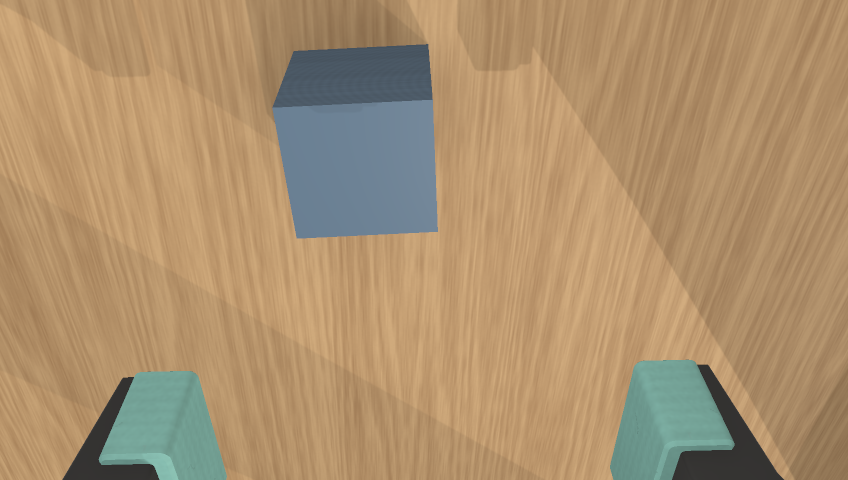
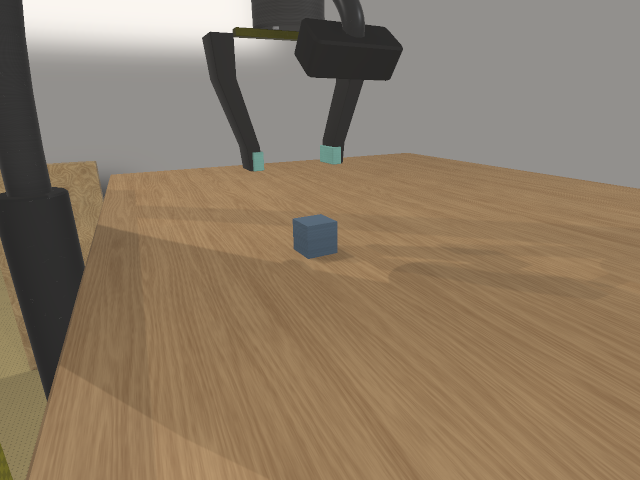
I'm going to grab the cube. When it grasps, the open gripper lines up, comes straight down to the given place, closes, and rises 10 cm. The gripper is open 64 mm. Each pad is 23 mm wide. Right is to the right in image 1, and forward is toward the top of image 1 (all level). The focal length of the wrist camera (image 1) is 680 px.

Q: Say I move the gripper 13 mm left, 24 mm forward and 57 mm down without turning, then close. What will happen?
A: It's held firmly, and lifts cleanly.

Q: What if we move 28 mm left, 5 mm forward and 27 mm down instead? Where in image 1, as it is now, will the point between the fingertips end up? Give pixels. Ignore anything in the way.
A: (264, 292)

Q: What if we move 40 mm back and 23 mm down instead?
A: (417, 457)

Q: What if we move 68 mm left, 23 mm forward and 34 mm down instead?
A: (28, 190)

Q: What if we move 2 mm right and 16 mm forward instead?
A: (429, 350)

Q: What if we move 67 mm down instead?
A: (413, 197)
